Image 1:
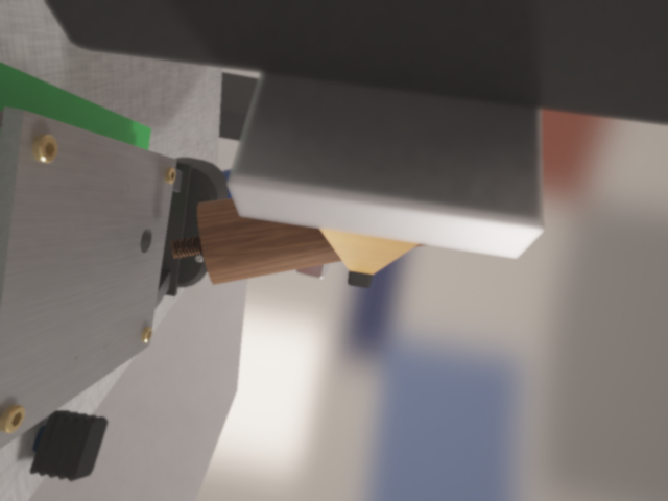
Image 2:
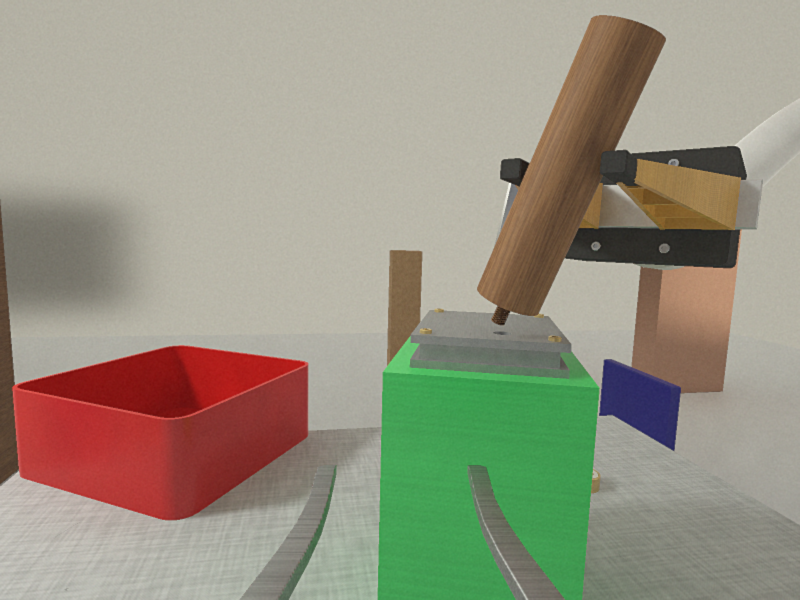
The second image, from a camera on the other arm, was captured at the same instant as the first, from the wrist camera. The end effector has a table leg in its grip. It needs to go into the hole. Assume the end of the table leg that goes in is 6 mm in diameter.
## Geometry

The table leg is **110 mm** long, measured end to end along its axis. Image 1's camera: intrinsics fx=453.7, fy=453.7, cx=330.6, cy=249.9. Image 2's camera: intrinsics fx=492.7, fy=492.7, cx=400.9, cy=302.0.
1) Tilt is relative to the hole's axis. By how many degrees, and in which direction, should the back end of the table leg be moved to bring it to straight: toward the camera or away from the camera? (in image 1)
8°, toward the camera

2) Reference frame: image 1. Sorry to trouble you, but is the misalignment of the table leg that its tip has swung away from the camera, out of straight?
No

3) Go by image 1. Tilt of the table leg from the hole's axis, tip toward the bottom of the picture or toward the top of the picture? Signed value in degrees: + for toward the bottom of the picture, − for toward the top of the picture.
+20

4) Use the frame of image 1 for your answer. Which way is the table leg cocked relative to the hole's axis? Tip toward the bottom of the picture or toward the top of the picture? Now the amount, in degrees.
20° down

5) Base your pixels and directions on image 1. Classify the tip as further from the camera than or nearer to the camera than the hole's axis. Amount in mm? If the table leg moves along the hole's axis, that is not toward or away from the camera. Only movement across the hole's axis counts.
7.6 mm further

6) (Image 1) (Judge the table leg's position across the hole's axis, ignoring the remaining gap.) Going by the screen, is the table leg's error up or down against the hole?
The error is down on the screen.
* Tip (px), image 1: [173, 249]
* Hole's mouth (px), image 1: [146, 240]
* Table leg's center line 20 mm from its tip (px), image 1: [237, 238]
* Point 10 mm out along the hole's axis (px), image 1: [179, 246]
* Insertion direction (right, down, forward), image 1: [-0.98, -0.18, 0.01]
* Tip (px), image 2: [497, 322]
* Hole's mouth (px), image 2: [502, 333]
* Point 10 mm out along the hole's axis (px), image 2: [503, 309]
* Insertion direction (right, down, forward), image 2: [-0.03, 0.99, 0.13]
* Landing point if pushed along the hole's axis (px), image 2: [496, 336]
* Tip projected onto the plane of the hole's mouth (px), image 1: [155, 246]

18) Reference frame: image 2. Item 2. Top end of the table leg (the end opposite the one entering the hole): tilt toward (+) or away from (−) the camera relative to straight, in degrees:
10°

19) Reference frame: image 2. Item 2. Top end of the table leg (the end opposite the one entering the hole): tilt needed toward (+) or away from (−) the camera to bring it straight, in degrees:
-10°
